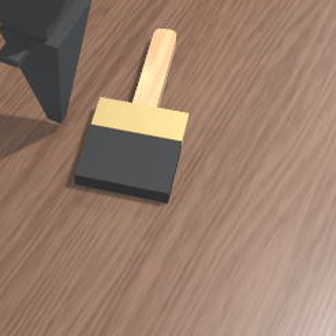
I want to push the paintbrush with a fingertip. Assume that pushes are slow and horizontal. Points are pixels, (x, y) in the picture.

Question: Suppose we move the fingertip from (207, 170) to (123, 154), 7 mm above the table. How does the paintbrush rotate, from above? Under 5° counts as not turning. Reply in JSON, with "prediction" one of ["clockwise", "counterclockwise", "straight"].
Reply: {"prediction": "clockwise"}
